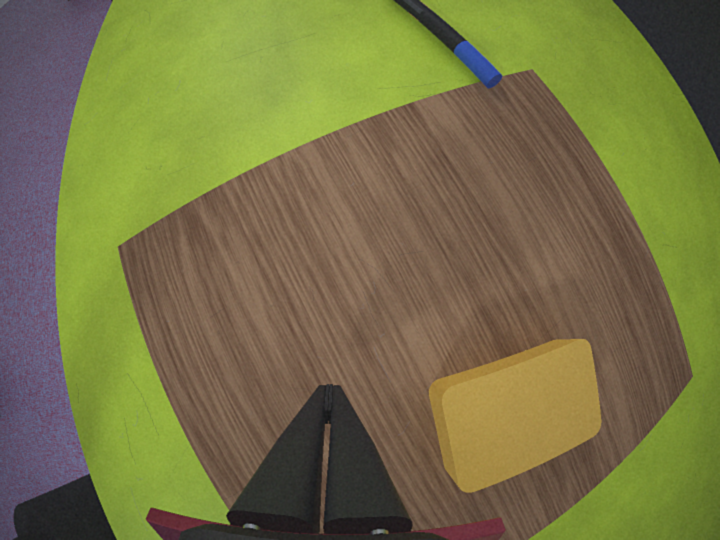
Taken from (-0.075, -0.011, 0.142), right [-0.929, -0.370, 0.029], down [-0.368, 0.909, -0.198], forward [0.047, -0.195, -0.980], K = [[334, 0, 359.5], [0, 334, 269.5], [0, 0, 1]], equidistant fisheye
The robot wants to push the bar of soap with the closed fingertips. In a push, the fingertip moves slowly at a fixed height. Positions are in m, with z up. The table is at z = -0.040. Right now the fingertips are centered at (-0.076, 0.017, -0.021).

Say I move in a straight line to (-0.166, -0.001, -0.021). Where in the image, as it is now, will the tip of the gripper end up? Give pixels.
(504, 413)

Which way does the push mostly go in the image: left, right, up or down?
right

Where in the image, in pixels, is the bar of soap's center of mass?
(520, 411)

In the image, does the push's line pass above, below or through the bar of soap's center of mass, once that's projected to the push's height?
Through it

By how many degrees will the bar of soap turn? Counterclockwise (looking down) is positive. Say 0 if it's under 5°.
0

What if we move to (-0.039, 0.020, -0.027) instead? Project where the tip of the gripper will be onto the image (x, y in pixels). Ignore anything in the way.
(262, 364)

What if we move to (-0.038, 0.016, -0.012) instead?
(254, 359)

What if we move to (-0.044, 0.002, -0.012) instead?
(277, 338)

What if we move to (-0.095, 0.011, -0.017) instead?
(370, 394)

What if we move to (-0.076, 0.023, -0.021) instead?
(325, 402)
